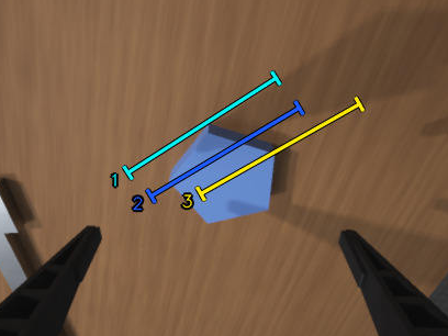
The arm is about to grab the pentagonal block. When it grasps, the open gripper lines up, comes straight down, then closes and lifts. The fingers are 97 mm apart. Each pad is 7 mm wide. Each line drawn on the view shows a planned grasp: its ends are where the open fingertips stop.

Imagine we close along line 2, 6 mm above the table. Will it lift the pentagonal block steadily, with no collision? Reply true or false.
true
